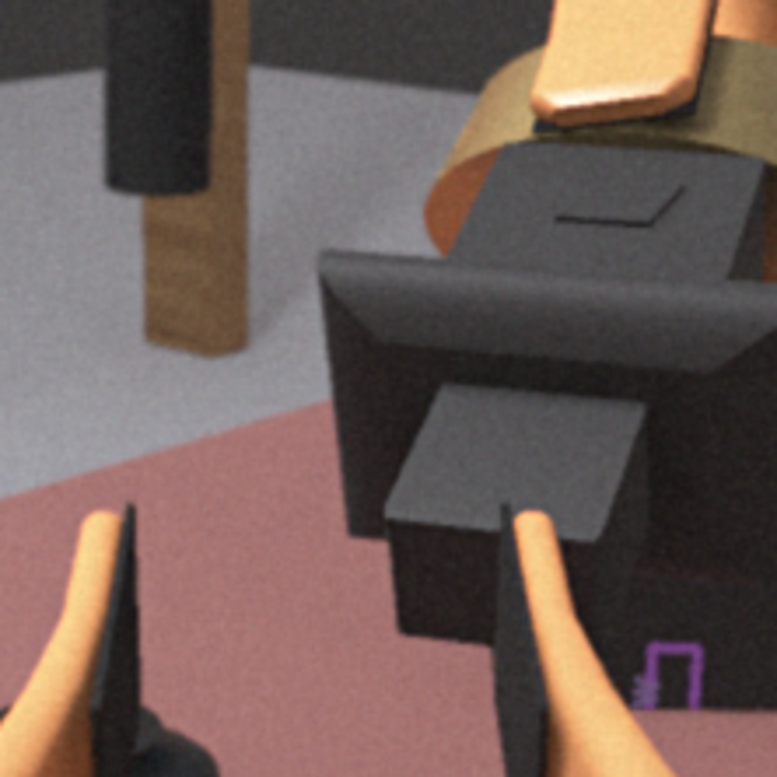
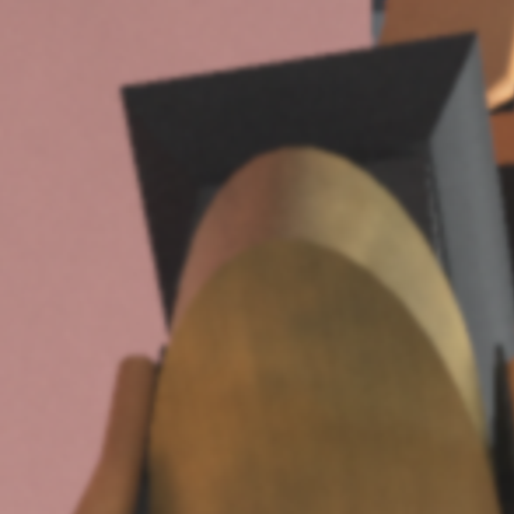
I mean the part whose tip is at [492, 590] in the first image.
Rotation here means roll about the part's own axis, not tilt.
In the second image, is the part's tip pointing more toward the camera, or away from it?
Away
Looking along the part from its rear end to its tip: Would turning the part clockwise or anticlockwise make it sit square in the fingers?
Clockwise
